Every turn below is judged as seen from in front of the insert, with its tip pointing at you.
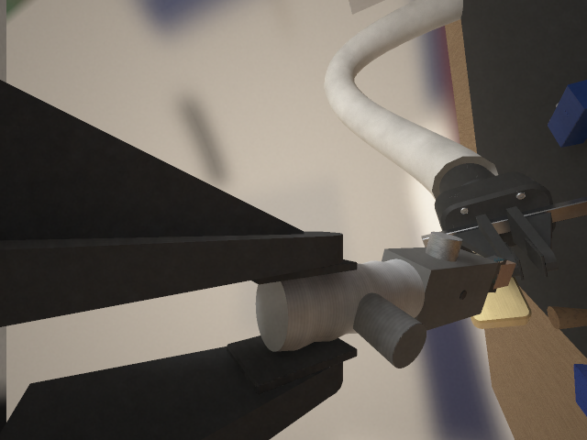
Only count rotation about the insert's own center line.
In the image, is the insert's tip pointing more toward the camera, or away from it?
away

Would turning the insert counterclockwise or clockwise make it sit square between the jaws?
clockwise
